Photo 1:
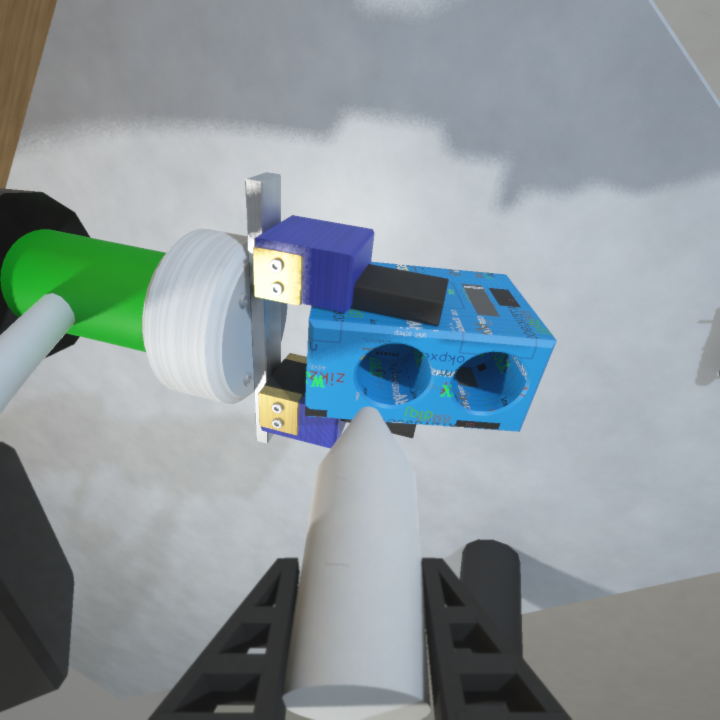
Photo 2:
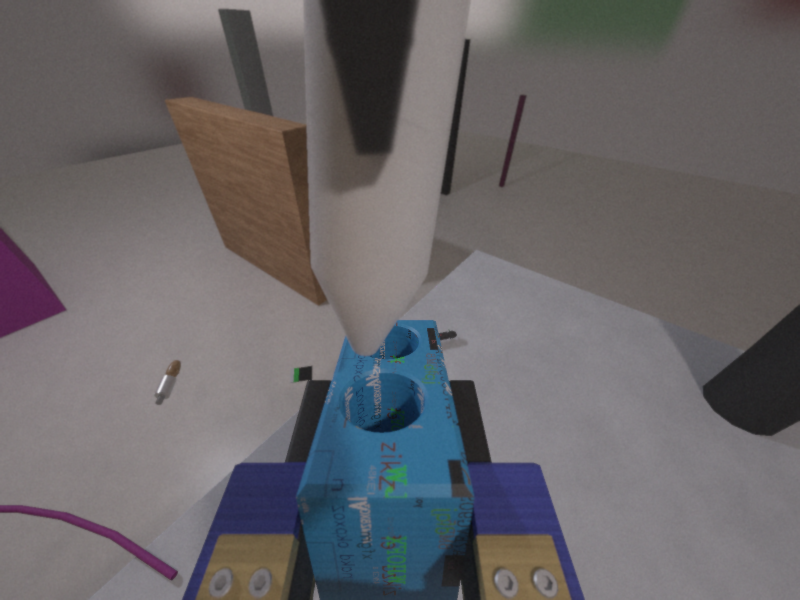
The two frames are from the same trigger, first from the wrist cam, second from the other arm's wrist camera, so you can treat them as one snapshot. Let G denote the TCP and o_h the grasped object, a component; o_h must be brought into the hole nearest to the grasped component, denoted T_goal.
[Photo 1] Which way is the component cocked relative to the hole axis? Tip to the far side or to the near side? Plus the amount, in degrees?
Near side, 6°
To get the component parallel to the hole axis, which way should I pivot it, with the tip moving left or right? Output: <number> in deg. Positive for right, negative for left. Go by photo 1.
-3
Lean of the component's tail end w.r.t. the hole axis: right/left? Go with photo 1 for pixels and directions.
Left
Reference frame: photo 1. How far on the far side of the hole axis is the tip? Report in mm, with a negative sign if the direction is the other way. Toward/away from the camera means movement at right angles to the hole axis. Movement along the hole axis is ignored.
-5.4
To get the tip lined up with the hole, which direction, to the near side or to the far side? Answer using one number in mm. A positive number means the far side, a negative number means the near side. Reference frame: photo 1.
5.4
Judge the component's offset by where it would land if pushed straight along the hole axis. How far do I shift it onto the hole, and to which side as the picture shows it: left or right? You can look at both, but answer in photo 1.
8.9 mm to the right
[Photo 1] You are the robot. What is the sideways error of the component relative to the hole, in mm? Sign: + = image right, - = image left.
-8.9 mm
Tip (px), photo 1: x=368, y=414
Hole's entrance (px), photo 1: x=394, y=377
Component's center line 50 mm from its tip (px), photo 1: x=360, y=600
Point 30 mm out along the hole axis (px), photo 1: x=401, y=438
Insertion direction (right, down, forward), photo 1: [0.00, -0.55, 0.84]
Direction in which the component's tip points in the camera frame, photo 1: [0.05, -0.63, 0.78]
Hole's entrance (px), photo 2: x=383, y=396
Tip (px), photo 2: x=365, y=347
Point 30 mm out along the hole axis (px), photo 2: x=381, y=311
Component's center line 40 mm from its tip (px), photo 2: x=376, y=176
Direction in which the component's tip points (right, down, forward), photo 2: [-0.11, 0.88, 0.46]
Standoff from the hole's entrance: 24.8 mm
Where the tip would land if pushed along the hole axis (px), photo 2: x=369, y=421
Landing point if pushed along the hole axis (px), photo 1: x=367, y=366
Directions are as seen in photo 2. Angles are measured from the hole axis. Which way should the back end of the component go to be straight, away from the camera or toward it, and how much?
Away from the camera, 3 degrees.
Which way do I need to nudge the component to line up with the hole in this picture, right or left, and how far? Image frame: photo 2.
Right, 4.6 mm
